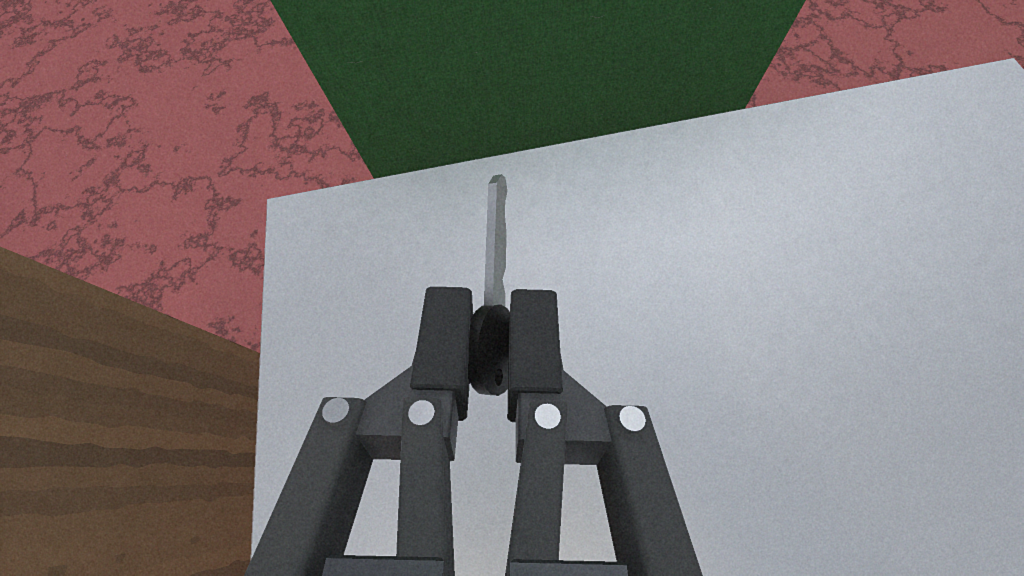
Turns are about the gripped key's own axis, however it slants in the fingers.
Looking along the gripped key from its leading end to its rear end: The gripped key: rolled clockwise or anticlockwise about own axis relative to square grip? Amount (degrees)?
clockwise, 26.4°

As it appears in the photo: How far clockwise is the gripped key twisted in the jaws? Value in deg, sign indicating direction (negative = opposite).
-26.4
